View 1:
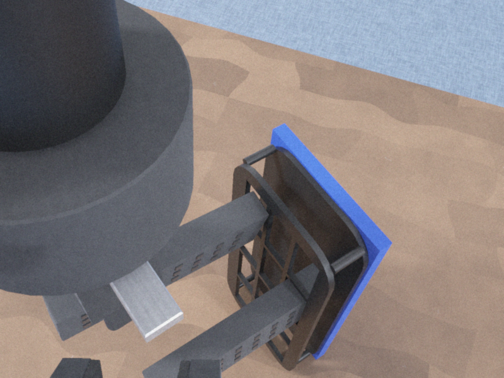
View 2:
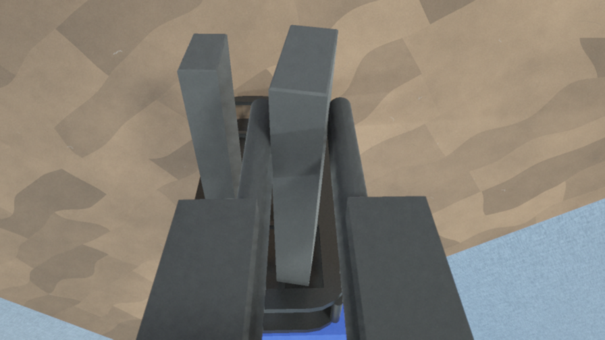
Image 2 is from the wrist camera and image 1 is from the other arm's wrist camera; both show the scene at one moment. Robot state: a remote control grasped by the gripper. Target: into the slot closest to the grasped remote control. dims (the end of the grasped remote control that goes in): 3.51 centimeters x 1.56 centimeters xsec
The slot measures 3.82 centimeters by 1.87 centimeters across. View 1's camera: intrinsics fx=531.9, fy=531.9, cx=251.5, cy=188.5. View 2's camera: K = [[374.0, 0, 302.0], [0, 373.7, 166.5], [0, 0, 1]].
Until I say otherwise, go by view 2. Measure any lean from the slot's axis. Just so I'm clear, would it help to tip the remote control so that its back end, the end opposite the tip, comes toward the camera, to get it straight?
No
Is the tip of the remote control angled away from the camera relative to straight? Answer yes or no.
yes
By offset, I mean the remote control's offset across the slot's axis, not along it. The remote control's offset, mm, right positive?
-3 mm
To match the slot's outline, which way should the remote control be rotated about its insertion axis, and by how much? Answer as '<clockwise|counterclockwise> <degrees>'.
counterclockwise 10
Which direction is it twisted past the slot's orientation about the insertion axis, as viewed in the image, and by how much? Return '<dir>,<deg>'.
clockwise,10
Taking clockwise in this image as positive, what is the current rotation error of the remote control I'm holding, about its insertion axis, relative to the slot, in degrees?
+10°
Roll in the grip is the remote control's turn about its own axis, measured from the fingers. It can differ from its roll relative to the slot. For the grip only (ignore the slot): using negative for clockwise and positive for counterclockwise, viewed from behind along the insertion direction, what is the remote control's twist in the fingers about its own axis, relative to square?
-9°
